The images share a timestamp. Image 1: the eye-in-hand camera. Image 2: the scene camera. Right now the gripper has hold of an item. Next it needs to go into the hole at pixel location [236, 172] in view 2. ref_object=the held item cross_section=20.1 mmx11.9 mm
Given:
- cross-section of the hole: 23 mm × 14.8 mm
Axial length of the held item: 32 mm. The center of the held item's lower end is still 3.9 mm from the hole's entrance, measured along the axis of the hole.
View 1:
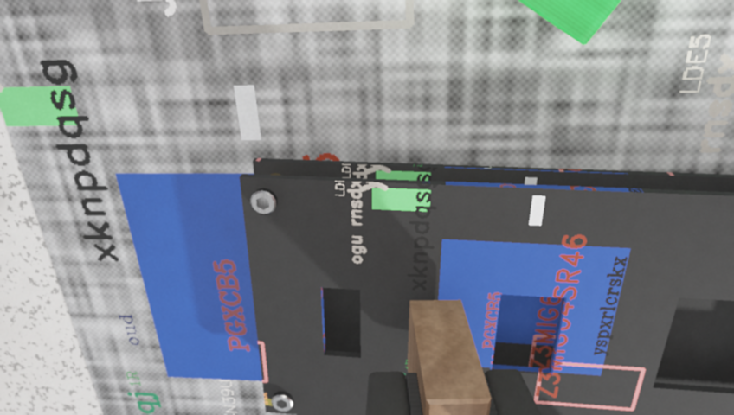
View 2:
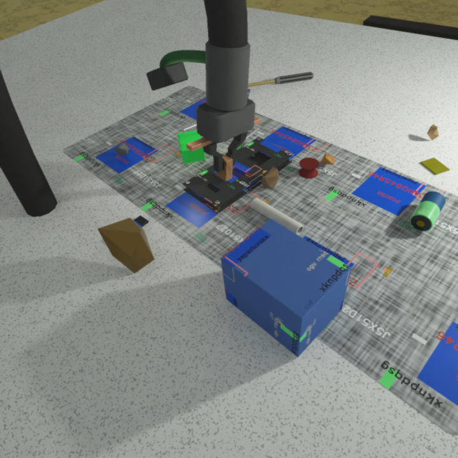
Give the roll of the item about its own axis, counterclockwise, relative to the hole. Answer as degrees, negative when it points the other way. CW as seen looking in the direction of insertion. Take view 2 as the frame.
0

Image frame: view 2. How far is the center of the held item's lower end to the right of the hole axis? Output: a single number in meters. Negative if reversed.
-0.0188

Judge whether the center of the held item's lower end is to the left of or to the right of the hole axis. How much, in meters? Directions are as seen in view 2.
Left, 0.0188 m

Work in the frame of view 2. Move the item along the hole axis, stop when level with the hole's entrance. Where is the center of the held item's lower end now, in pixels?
(224, 179)

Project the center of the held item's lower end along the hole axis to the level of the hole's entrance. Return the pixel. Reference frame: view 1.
(432, 322)

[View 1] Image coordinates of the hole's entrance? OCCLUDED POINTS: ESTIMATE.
(526, 335)

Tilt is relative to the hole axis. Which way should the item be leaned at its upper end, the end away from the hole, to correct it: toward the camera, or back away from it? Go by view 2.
Toward the camera

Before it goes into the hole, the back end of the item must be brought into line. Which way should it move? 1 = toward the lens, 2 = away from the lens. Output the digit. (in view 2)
1

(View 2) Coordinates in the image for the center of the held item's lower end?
(224, 177)

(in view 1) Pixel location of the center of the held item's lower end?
(432, 332)

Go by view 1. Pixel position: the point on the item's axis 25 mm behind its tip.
(449, 413)

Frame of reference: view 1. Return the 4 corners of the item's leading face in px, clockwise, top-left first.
(412, 301), (457, 300), (452, 362), (409, 363)

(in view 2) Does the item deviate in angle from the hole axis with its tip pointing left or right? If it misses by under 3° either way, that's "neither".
Left

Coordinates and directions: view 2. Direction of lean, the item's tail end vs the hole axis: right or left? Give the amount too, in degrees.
Right, 6°

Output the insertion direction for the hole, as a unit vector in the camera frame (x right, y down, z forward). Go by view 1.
[0.11, -0.43, 0.90]

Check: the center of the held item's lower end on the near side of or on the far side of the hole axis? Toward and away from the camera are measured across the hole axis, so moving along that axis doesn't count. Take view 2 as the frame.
Near side

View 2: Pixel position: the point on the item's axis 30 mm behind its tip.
(224, 158)

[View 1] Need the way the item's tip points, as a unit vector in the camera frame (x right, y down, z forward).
[-0.02, -0.44, 0.90]

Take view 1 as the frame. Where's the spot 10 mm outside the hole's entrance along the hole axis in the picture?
(533, 363)

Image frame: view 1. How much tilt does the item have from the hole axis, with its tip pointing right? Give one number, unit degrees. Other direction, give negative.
-7

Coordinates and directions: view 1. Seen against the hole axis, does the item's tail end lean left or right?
Right

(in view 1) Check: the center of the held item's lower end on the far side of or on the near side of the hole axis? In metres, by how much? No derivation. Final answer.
Near side, 0.0063 m

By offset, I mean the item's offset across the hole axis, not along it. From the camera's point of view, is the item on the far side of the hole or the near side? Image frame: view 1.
The near side
